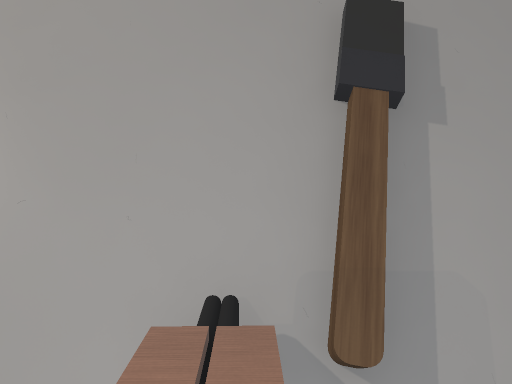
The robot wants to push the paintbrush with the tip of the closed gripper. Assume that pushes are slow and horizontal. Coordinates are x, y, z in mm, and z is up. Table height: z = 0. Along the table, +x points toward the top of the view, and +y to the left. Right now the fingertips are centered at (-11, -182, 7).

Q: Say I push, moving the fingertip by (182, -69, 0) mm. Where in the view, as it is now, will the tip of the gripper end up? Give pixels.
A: (348, 4)

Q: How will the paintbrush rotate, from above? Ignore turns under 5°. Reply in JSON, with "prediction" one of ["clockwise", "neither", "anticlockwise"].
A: {"prediction": "neither"}

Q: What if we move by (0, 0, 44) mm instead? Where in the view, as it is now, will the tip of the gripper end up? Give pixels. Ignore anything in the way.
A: (212, 297)

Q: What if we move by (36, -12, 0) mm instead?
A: (254, 233)
